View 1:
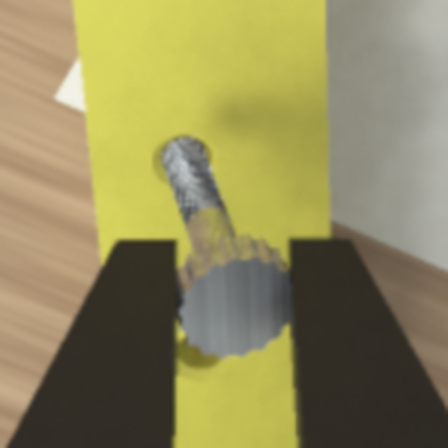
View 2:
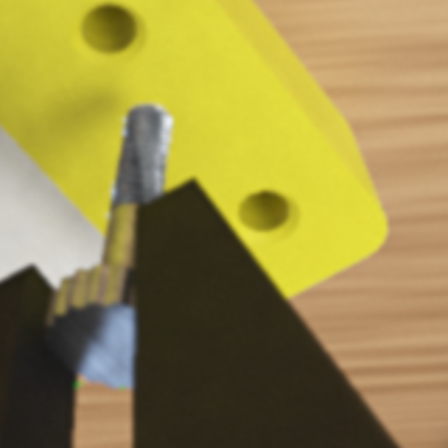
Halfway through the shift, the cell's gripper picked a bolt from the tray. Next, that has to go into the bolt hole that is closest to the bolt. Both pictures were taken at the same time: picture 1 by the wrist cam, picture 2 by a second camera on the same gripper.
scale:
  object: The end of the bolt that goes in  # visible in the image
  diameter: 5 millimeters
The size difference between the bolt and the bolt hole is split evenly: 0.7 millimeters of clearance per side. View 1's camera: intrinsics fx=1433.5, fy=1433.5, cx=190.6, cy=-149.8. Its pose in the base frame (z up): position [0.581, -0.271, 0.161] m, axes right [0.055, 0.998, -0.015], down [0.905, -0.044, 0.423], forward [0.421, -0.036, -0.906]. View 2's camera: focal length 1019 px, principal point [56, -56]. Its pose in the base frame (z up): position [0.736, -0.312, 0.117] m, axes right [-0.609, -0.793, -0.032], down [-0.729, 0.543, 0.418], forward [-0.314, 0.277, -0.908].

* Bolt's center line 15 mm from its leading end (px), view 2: [132, 230]
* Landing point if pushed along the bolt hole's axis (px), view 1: [183, 114]
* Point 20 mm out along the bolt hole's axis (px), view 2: [112, 141]
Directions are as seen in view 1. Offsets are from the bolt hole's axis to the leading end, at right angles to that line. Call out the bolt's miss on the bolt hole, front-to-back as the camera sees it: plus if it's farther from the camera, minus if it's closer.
-7.1 mm
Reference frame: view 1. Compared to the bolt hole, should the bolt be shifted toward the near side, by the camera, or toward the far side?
Toward the far side, 7.1 mm.
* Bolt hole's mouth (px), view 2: [109, 34]
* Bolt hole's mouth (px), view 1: [186, 162]
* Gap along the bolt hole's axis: 7.9 mm
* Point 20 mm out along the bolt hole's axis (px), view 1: [182, 275]
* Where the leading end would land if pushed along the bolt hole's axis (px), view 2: [145, 78]
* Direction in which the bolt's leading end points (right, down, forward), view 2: [0.18, -0.56, 0.81]
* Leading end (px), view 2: [148, 118]
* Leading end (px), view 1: [182, 154]
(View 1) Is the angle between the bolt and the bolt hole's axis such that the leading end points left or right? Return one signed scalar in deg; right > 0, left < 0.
-12.6
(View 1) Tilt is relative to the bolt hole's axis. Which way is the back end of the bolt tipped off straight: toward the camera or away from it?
The back end is tipped toward the camera.
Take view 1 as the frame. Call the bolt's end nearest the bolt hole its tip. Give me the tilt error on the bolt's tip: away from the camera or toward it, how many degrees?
Away from the camera, 3.9°
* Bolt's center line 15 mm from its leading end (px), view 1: [211, 232]
